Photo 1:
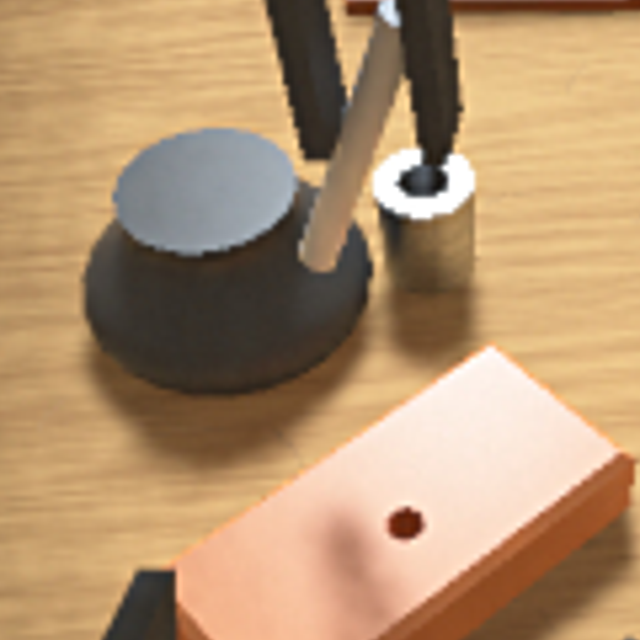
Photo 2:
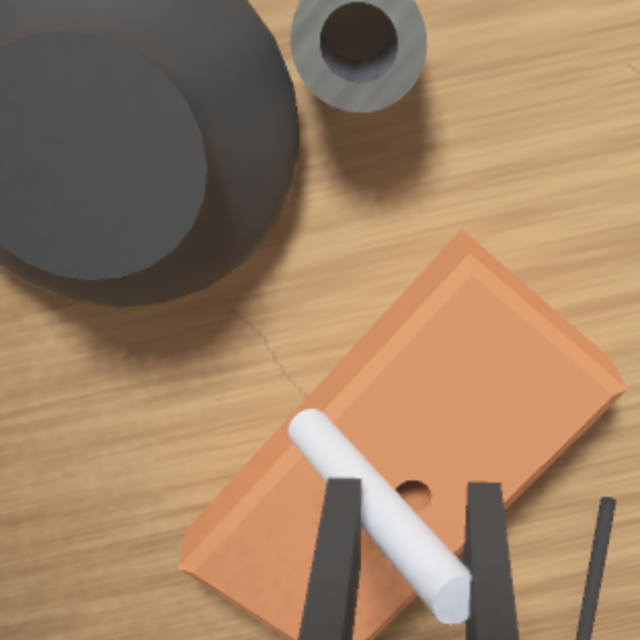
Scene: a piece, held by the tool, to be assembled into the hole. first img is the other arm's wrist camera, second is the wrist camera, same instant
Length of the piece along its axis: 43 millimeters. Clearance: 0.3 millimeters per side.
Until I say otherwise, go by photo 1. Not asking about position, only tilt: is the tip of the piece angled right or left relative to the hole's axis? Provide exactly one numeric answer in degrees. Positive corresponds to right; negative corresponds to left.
-20
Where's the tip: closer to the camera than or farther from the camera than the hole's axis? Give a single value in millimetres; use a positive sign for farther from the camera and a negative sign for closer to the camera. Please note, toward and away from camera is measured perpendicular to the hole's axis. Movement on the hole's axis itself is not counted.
29
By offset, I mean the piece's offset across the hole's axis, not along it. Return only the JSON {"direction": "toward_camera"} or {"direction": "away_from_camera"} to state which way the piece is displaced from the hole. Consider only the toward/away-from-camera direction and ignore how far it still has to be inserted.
{"direction": "away_from_camera"}
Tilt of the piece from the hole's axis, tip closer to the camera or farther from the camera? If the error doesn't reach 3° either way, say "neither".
Farther
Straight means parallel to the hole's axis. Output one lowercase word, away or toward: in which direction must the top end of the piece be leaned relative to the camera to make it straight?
away
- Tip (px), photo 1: x=317, y=256
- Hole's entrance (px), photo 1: x=405, y=524
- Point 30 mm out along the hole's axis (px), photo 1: x=388, y=395
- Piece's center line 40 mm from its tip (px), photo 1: x=395, y=32
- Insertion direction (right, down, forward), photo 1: [0.03, 0.56, 0.83]
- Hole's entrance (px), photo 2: x=412, y=496
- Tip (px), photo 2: x=309, y=428
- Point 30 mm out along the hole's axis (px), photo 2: x=424, y=602
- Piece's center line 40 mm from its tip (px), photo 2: x=446, y=586
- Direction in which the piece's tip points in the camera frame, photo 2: [-0.45, -0.40, 0.80]
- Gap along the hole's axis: 28 mm
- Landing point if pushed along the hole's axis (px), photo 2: x=313, y=346
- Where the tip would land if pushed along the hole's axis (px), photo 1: x=340, y=384
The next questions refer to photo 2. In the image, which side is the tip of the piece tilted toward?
Left
